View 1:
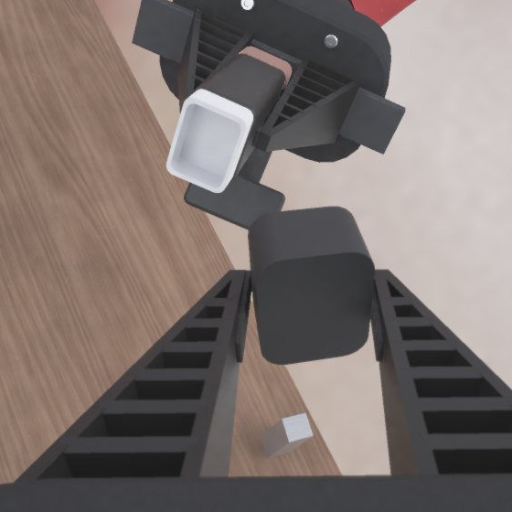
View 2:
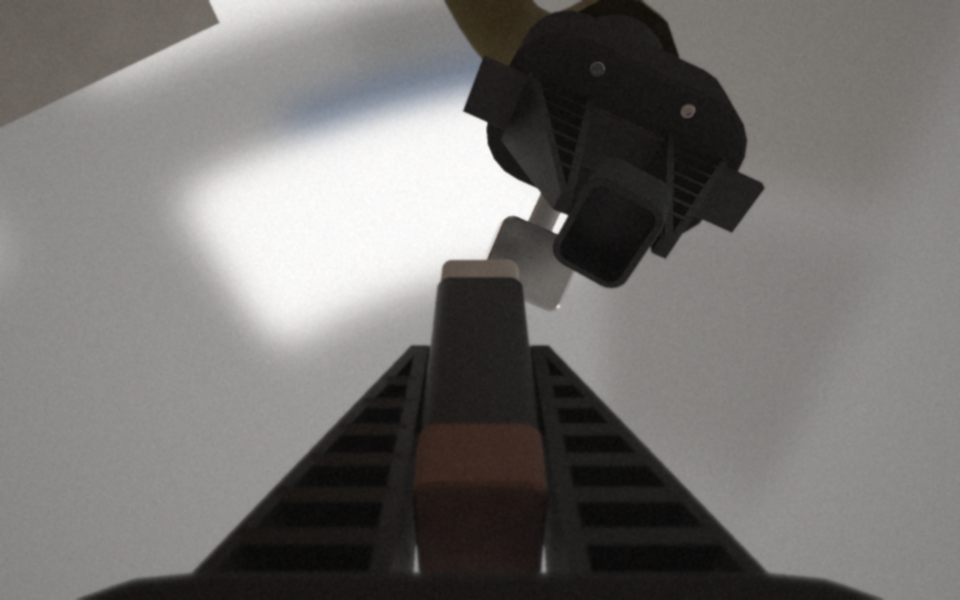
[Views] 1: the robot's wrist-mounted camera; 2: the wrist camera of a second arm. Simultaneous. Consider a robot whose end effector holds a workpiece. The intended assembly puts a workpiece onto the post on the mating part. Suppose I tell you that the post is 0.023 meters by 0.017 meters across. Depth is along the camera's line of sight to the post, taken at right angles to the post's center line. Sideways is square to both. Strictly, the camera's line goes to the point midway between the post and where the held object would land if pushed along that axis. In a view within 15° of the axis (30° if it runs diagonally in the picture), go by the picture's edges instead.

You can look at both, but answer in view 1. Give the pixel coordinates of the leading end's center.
(302, 262)

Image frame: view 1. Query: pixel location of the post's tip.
(204, 147)

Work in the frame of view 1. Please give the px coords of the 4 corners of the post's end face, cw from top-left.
(186, 94), (248, 121), (222, 195), (164, 171)

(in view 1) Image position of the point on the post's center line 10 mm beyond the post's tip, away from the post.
(192, 161)

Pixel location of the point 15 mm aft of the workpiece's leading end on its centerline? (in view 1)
(315, 309)

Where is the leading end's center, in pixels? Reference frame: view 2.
(605, 236)

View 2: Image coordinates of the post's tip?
(479, 303)

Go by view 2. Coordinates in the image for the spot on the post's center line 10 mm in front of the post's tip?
(479, 280)

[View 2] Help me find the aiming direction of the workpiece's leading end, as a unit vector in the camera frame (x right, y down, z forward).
[-0.36, 0.51, -0.78]

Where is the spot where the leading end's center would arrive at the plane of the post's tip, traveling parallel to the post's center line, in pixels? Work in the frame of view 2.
(628, 297)

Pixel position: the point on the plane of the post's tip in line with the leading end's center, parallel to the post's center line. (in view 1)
(320, 202)

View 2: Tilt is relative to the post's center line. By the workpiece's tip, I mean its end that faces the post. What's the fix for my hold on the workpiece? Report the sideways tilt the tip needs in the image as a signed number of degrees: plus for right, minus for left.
21°

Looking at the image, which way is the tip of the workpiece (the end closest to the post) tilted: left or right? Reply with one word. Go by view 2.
left

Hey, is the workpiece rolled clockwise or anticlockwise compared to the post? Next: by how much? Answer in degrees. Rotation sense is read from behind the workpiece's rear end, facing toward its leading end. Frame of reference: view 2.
anticlockwise, 22°

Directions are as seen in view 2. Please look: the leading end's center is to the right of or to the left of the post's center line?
right

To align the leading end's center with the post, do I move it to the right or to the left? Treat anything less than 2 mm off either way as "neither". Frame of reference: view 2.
left
